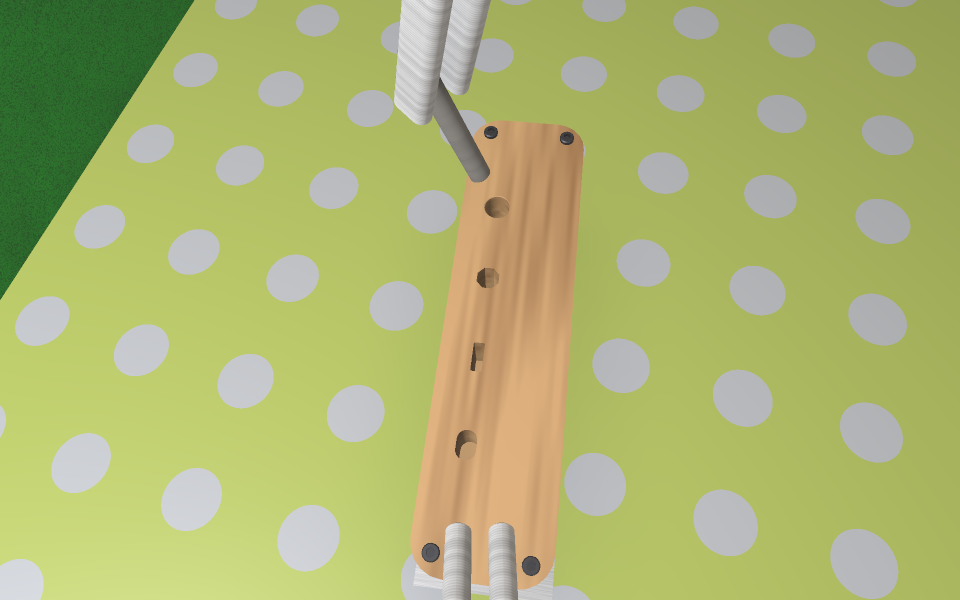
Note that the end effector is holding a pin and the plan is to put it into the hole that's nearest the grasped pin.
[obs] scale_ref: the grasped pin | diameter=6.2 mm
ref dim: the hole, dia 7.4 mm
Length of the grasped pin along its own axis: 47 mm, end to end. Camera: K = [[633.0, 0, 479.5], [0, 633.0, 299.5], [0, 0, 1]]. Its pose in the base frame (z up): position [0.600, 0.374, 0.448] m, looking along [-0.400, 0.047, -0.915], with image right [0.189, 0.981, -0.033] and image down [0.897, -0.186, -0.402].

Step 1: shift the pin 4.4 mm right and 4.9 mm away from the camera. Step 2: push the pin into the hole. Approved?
Not yet. That move goes the wrong way. Tilt the pin's upper end 19 degrees right and 8 degrees toward the camera, pivoting on its lower end. Shift the pin 4.4 mm right and 4.9 mm toward the camera. Then push it straight in.
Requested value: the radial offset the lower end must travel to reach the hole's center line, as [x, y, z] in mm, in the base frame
[5.5, 3.5, 0.0]
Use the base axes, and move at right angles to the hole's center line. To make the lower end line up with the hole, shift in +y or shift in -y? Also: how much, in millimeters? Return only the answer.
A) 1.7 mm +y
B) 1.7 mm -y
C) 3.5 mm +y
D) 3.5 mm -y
C
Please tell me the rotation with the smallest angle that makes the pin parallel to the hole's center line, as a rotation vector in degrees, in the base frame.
[-18, 11, 0]
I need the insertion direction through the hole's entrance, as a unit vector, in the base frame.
[0.00, 0.00, -1.00]
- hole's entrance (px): (497,206)
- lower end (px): (481,176)
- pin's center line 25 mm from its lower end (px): (446,113)
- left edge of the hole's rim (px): (484,207)
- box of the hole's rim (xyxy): [484, 196, 509, 217]
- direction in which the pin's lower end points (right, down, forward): [0.36, 0.49, 0.79]
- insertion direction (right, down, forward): [0.03, 0.40, 0.92]
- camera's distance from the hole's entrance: 19.1 cm
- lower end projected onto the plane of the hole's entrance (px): (482,193)
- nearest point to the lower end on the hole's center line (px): (497,189)
